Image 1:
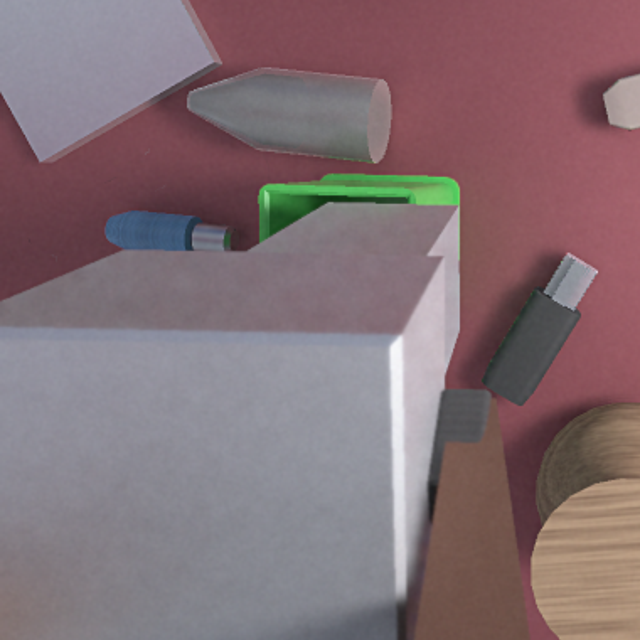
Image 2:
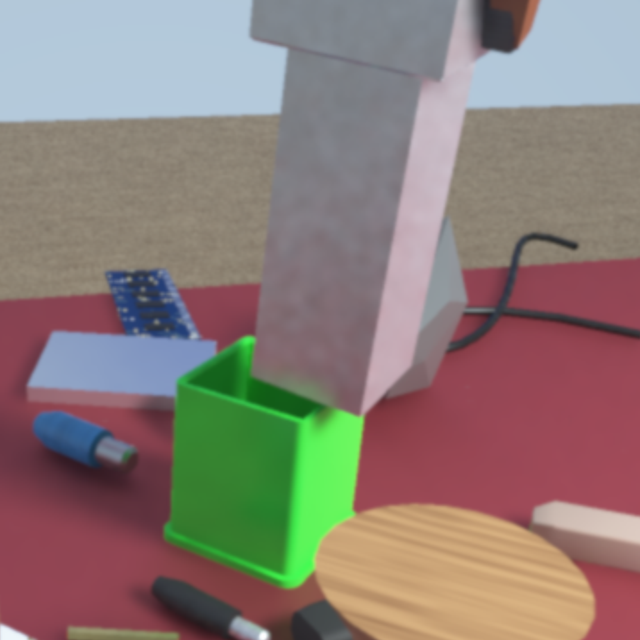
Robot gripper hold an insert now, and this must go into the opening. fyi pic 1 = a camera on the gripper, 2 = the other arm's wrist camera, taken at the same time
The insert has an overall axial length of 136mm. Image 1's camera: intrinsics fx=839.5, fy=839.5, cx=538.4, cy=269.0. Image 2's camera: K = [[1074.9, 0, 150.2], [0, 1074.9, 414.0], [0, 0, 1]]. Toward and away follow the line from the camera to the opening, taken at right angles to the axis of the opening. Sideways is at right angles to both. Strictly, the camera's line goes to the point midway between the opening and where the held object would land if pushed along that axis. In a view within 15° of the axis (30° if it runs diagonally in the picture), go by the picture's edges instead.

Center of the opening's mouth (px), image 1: (337, 266)
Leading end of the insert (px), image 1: (394, 267)
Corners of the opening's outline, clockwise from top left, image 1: (267, 193), (406, 197), (406, 338), (270, 332)
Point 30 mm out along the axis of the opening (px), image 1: (296, 282)
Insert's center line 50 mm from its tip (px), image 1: (354, 320)
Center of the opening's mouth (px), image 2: (273, 375)
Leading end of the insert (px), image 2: (332, 370)
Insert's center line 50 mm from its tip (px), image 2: (358, 210)
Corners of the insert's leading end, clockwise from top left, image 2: (250, 375), (307, 328), (411, 365), (359, 418)
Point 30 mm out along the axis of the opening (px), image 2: (281, 281)
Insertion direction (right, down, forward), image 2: [-0.02, 0.89, 0.46]
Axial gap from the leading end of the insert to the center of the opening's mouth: 6 mm
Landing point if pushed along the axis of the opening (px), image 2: (329, 390)
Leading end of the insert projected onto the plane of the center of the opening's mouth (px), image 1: (401, 264)
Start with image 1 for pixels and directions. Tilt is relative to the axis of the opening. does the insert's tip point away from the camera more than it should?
yes
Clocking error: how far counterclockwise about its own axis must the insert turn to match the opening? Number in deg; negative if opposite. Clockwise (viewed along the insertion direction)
0
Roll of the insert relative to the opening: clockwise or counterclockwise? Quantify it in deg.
0°
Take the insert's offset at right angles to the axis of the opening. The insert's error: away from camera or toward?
Toward the camera.
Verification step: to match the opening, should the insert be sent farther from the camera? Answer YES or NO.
YES
